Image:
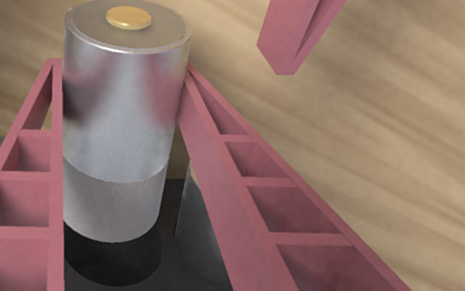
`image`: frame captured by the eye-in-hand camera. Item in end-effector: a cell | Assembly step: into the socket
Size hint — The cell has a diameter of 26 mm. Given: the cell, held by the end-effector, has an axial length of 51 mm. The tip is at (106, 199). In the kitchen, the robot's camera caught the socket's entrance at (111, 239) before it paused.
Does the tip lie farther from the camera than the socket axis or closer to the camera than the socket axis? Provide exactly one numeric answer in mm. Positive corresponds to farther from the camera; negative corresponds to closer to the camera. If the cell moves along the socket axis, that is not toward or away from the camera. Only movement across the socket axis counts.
-0.4
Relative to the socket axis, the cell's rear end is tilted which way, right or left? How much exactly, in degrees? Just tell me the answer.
right, 1 degree
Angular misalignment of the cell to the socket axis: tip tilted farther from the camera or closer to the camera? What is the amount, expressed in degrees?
farther, 1 degree
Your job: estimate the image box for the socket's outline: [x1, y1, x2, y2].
[59, 200, 163, 286]
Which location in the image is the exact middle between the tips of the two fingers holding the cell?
(116, 77)
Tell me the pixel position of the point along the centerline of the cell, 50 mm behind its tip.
(128, 20)
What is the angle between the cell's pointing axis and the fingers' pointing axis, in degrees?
89 degrees
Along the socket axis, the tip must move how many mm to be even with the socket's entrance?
13.9 mm
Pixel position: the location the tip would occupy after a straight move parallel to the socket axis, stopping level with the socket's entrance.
(102, 239)
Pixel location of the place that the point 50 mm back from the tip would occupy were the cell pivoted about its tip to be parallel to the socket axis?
(125, 18)
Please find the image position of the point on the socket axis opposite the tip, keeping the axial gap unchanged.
(115, 200)
